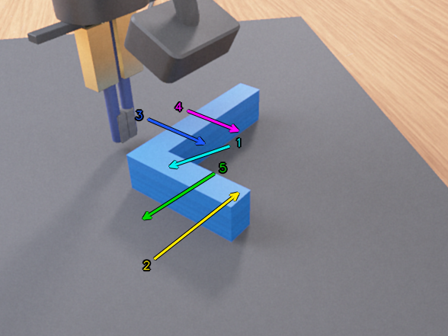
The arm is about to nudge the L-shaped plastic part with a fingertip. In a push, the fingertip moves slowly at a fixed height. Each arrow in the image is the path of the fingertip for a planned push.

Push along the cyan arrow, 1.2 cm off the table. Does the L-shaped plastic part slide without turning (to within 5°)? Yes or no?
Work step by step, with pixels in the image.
The push goes from (228, 146) to (170, 166).
In the image, it goes mostly left.
The center of mass is at (199, 153). Projected to the push's height, it's at (200, 157).
The push's line passes through the center of mass.
Pushing left, through the center of mass, slides it with almost no turn.
Answer: Yes
